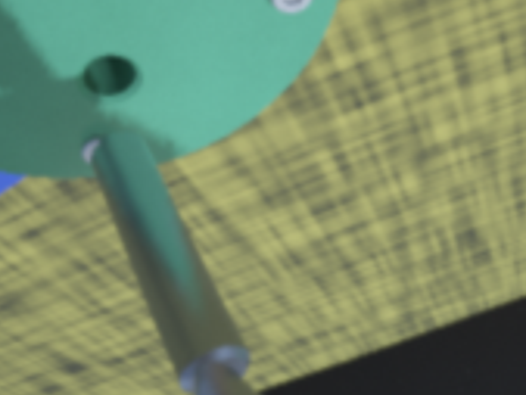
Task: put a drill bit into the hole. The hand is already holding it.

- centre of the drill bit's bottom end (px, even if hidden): [117, 151]
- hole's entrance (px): [109, 79]
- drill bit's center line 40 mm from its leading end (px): [216, 373]
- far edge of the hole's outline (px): [110, 99]
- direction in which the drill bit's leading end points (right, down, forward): [-0.42, -0.71, 0.56]
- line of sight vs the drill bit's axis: 40 deg
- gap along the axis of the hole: 15.5 mm
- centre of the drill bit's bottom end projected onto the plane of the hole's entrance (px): [113, 81]
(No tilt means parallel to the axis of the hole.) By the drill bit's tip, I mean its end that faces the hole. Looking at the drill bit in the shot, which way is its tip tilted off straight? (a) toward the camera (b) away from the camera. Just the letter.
b
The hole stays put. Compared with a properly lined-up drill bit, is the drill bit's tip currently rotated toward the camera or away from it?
The tip is rotated 7° away from the camera.
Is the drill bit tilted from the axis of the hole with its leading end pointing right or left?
left
